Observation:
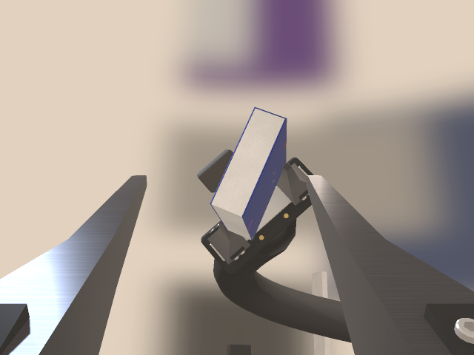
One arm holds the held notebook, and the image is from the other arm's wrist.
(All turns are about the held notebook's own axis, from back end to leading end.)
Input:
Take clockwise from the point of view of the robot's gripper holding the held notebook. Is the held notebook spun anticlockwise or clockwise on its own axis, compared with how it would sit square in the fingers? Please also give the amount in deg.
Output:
25.9 degrees clockwise

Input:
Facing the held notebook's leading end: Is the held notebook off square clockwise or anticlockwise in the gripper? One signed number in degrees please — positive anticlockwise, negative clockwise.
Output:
25.9

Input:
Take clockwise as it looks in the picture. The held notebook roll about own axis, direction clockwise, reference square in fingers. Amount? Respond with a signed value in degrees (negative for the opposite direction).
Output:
-25.9

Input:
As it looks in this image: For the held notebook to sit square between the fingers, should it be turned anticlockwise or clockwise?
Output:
Clockwise
